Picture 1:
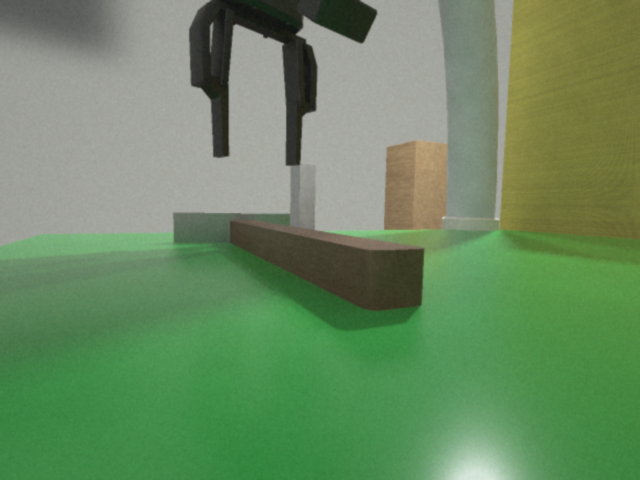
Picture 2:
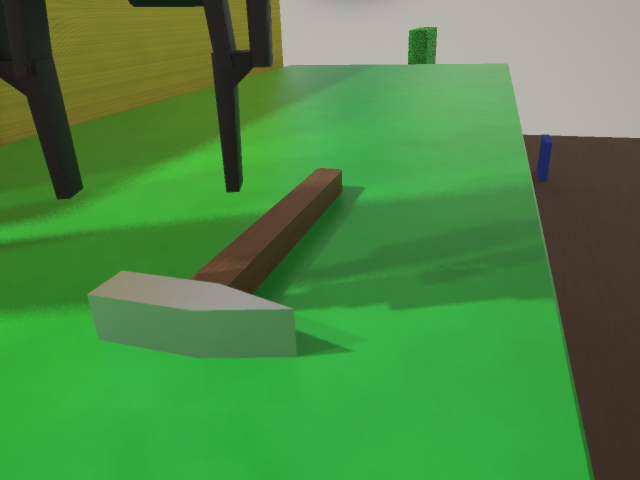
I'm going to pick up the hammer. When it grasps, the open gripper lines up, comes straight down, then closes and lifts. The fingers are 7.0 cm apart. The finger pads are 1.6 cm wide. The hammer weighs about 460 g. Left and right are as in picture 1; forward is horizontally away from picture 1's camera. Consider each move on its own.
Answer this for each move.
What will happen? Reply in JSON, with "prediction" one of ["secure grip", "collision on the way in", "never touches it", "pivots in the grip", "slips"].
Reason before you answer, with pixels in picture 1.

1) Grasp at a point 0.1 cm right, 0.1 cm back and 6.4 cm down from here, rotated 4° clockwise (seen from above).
Open fingertips: (223, 234) and (292, 232)
Their height above the table: 0.8 cm
Way in: clear.
The fingers overlap it by 1.8 cm from their tips.
Width at the pads: 6.0 cm
Once gripped, the pads press on it about 15° from head-on.
Weight: about 460 g
Center of mass: (247, 228), 1.3 cm horizontally from the middle of where it's gripped
The pads can hold that.
Answer: {"prediction": "secure grip"}

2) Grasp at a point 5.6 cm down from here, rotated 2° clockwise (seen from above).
Open fingertips: (224, 225) and (290, 223)
Their height above the table: 1.6 cm
Way in: clear.
The fingers overlap it by 1.0 cm from their tips.
Width at the pads: 6.2 cm
Once gripped, the pads press on it about 15° from head-on.
Weight: about 460 g
Center of mass: (247, 228), 1.3 cm horizontally from the middle of where it's gripped
The pads can hold that.
Answer: {"prediction": "secure grip"}
